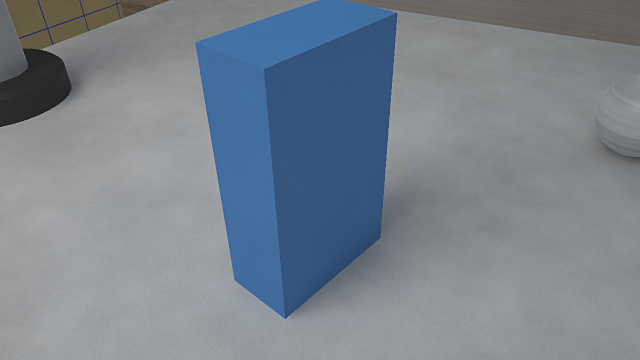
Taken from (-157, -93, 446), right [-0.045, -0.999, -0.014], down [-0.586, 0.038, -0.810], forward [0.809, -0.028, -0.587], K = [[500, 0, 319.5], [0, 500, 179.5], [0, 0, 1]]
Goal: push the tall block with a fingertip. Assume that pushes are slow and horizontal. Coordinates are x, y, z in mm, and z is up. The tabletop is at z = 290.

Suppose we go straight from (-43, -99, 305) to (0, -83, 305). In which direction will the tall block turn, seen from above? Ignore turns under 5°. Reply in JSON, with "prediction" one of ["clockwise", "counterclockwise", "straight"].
{"prediction": "clockwise"}
